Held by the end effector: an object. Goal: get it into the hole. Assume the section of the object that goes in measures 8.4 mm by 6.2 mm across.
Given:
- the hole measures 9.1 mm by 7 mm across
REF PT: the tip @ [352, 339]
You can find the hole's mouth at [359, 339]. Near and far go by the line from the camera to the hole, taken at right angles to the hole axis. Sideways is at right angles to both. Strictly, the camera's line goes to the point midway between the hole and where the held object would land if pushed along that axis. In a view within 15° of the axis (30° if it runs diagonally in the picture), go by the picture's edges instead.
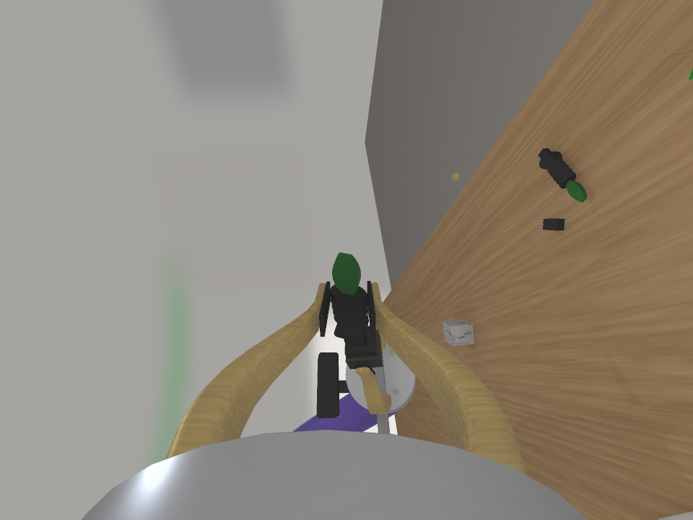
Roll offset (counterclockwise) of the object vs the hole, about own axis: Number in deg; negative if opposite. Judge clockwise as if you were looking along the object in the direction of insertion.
-16

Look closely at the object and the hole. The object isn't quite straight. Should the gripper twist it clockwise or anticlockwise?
anticlockwise
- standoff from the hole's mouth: 18 mm
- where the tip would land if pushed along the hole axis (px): [359, 351]
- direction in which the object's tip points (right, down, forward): [0.06, 0.65, 0.76]

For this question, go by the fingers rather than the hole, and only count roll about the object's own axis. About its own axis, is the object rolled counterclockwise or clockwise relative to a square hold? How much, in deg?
clockwise, 16°

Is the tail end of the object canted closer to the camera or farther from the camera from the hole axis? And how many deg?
closer, 4°
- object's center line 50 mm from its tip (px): [348, 289]

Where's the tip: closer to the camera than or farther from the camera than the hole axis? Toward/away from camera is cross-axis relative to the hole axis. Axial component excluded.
closer

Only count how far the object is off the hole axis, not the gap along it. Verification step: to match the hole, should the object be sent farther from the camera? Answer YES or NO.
YES
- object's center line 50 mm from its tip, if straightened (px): [329, 290]
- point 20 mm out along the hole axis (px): [353, 325]

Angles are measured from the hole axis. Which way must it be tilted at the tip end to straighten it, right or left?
right

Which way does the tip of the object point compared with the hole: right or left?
Left
